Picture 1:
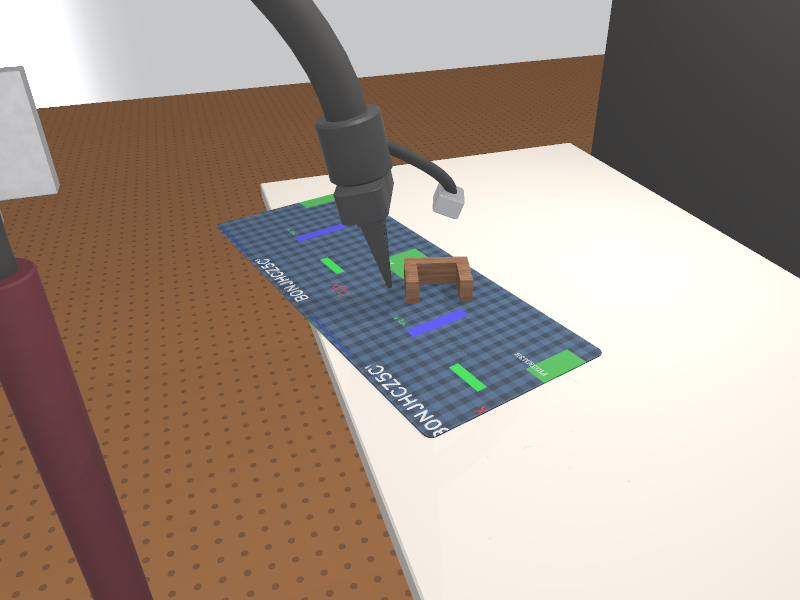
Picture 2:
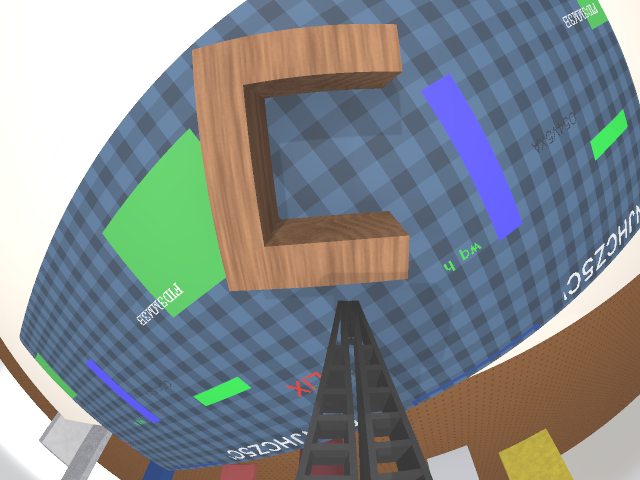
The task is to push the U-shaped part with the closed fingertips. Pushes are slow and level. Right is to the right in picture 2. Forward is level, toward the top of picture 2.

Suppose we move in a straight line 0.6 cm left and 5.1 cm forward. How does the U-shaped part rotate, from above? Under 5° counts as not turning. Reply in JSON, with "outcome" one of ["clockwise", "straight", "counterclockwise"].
{"outcome": "counterclockwise"}
